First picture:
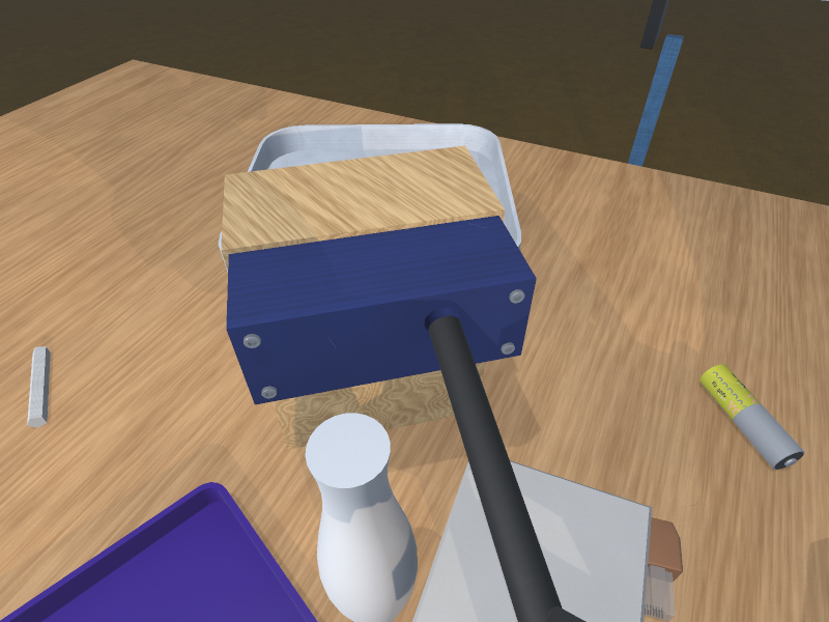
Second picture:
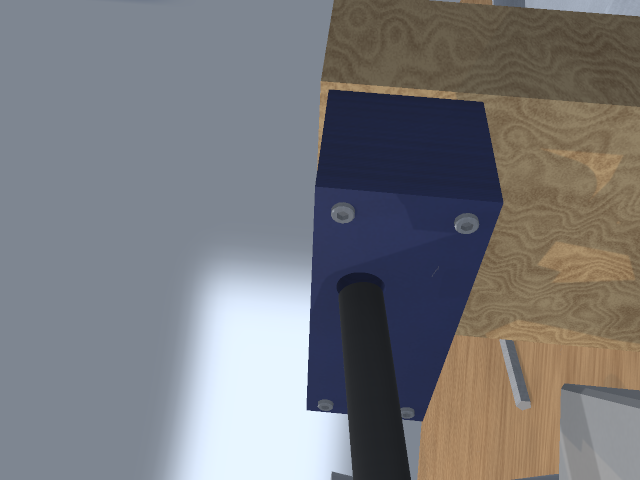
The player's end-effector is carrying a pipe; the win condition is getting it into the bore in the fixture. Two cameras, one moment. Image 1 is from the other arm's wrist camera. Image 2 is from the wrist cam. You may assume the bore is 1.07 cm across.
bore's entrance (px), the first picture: (441, 320)
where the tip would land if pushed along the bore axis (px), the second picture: (361, 287)
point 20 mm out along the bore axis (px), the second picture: (356, 369)
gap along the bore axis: 2.4 mm
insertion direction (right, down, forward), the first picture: [-0.22, -0.68, 0.69]
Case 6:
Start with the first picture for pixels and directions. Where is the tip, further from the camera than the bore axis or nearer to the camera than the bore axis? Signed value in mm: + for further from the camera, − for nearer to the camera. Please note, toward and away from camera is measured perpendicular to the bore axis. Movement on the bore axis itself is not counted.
0.1
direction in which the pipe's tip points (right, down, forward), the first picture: [-0.23, -0.77, 0.60]
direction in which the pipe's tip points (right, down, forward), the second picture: [-0.05, -0.72, 0.69]
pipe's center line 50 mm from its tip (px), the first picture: (499, 492)
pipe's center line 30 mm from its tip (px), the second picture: (376, 430)
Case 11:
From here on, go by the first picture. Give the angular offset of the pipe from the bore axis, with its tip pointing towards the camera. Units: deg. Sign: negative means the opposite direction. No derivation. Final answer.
7
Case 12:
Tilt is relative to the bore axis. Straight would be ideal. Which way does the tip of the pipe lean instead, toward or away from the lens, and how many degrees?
Toward the lens, 7°
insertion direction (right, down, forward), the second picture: [0.08, -0.72, 0.69]
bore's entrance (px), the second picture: (360, 288)
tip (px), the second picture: (360, 296)
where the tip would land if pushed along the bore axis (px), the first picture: (442, 320)
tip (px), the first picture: (444, 326)
